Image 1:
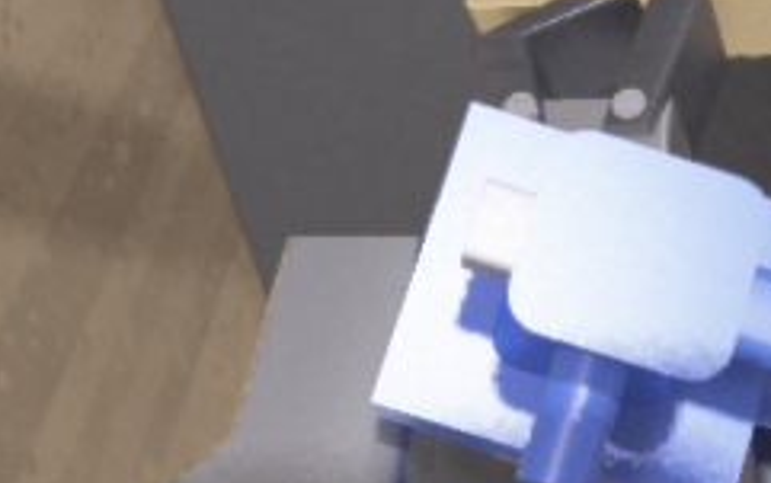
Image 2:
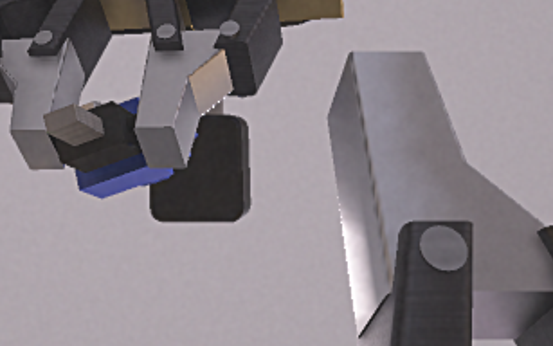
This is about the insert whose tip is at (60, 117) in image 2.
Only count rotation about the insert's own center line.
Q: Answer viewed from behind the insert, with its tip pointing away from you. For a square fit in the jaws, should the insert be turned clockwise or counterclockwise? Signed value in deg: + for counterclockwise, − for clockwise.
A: 17.0
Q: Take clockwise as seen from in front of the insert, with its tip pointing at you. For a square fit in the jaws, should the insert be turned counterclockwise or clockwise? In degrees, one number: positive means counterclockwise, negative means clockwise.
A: -17.0
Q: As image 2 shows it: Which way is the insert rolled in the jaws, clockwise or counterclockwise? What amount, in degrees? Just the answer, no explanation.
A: counterclockwise, 17.0°
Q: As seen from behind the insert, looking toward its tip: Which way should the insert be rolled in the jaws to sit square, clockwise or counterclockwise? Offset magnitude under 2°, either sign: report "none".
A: counterclockwise
